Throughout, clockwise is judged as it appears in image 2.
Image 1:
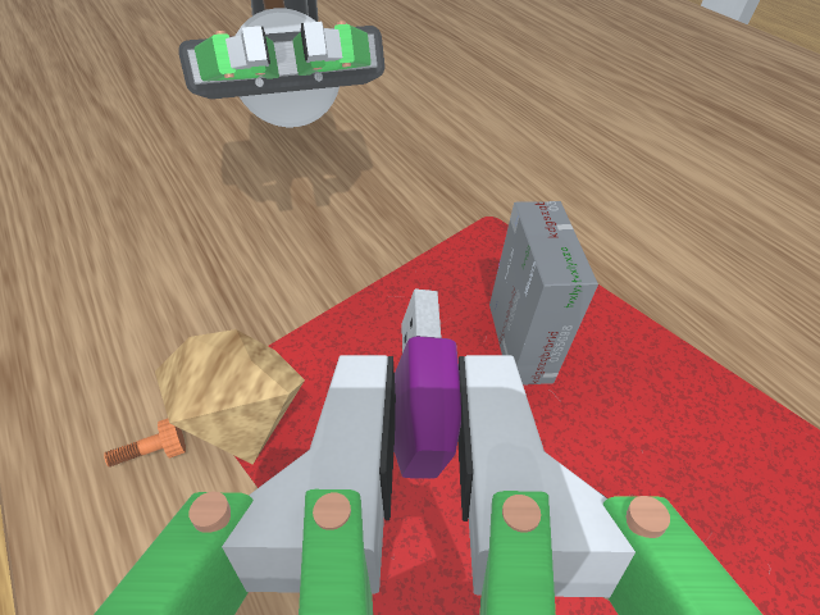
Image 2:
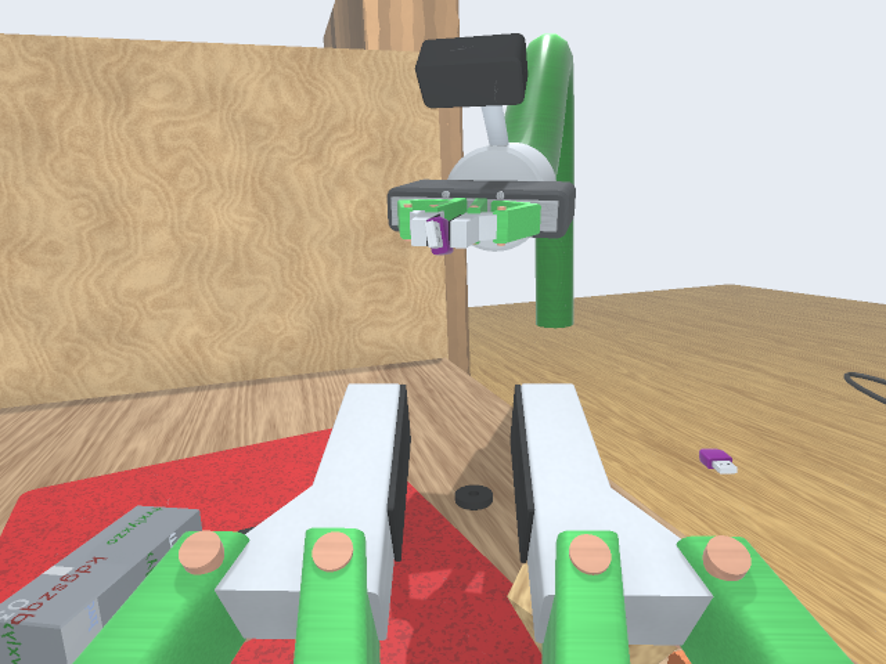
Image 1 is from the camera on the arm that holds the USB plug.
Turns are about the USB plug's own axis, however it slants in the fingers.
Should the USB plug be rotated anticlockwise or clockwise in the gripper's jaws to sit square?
clockwise
